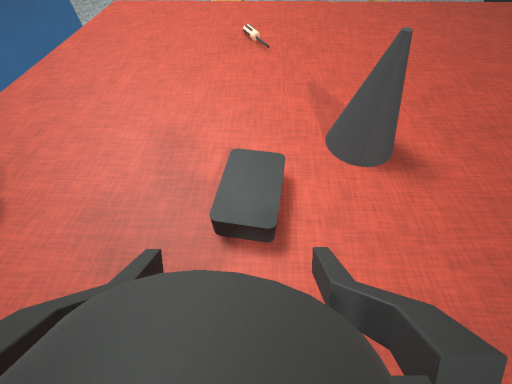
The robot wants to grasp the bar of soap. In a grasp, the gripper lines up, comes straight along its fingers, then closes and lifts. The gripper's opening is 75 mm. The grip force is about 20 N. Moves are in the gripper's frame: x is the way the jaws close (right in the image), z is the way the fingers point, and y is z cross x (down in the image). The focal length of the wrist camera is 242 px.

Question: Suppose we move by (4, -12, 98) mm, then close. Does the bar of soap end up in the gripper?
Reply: Yes.

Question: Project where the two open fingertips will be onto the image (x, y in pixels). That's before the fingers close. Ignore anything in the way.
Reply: (206, 193) and (291, 192)

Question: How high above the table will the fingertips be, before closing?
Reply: 22 mm
